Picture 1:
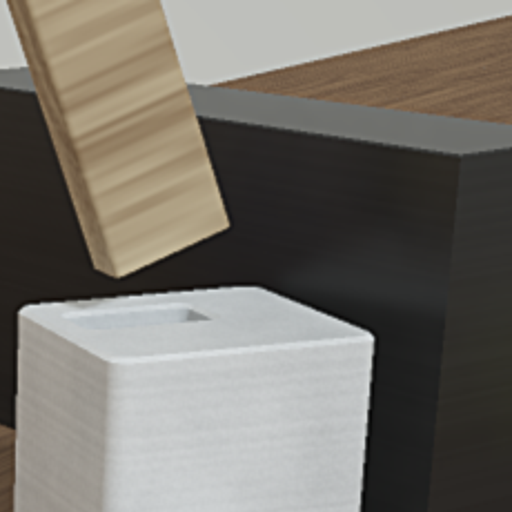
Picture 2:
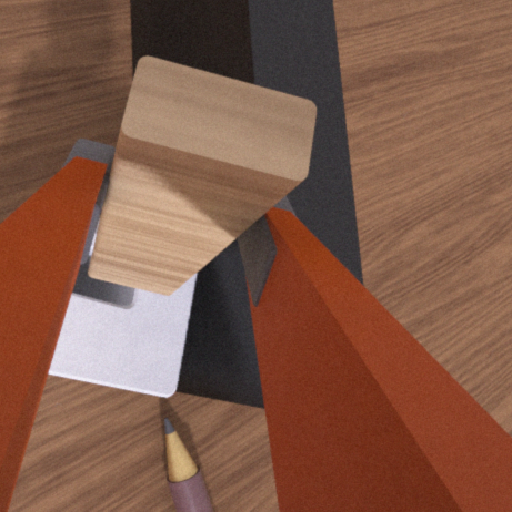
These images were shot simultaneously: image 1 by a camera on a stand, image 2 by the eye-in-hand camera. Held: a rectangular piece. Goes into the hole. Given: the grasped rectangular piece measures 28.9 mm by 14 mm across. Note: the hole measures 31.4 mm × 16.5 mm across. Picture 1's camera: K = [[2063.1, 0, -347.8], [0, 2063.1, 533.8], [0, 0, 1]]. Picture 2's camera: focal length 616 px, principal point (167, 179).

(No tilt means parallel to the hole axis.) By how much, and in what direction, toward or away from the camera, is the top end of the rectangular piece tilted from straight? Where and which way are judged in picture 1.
8° toward the camera
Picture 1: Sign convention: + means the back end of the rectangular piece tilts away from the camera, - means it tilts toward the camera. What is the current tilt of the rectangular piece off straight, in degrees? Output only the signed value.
-8
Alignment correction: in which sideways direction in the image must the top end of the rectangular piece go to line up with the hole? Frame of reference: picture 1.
Right
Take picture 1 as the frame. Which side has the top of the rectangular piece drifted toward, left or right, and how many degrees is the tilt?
Left, 19°
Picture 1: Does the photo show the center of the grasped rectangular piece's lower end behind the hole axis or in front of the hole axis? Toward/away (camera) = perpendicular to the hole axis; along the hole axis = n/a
Behind
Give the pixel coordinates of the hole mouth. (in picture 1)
(139, 315)
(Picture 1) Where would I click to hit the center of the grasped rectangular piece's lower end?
(161, 246)
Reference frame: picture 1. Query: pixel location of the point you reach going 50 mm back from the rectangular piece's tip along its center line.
(95, 40)
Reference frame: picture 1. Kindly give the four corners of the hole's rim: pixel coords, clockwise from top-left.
(60, 313), (186, 302), (220, 318), (90, 329)
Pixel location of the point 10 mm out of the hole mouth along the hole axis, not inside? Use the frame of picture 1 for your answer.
(141, 272)
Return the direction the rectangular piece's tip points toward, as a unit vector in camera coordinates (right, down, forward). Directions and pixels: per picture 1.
[0.38, 0.86, 0.35]
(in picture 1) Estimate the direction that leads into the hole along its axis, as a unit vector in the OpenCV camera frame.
[0.03, 0.94, 0.33]
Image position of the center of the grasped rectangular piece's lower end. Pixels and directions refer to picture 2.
(134, 266)
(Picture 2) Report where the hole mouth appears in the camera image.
(97, 274)
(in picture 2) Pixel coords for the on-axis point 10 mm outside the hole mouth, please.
(109, 272)
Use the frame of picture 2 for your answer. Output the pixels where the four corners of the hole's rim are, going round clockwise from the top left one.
(61, 239), (141, 263), (132, 308), (49, 286)
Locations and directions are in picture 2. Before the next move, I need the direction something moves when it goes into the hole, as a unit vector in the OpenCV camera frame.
[-0.49, 0.20, 0.85]
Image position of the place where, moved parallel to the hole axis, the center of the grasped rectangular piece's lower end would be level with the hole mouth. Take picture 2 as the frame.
(115, 269)
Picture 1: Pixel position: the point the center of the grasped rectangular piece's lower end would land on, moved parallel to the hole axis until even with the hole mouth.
(158, 310)
